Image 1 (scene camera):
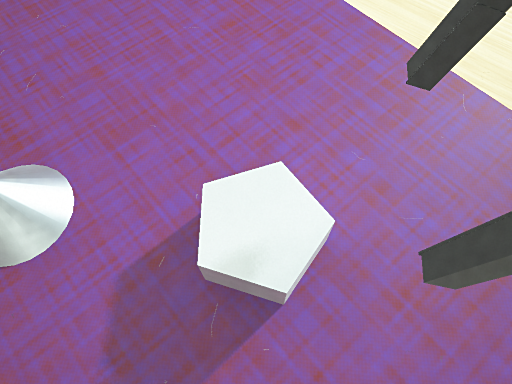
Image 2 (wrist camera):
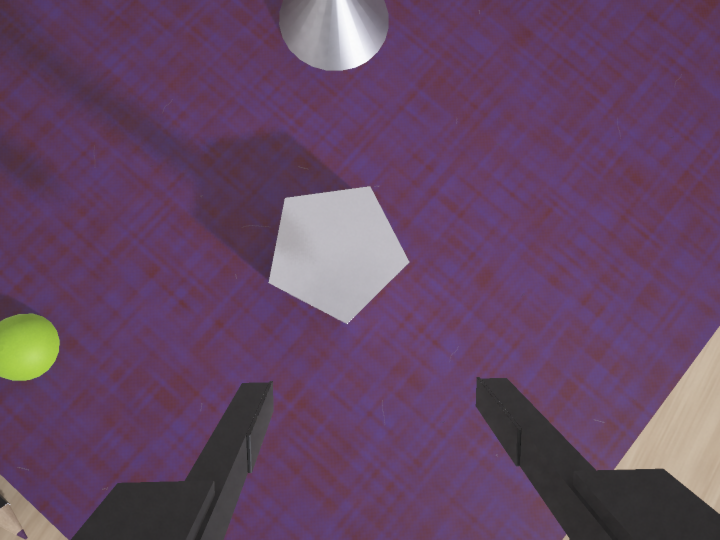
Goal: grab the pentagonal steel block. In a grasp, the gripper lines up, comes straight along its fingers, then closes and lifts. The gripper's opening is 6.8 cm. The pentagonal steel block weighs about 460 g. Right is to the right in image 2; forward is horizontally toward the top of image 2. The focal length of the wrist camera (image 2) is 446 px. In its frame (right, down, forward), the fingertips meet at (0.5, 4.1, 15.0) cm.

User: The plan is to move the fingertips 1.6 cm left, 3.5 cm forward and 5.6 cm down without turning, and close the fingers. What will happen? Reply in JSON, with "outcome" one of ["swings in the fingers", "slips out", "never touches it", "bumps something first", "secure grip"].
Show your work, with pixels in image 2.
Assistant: Open fingertips: (260, 301) and (406, 299)
Their height above the table: 0.6 cm
Way in: clear.
The fingers overlap it by 2.0 cm from their tips.
They meet a corner or a slope.
That's too steep for friction to hold.
Answer: {"outcome": "slips out"}
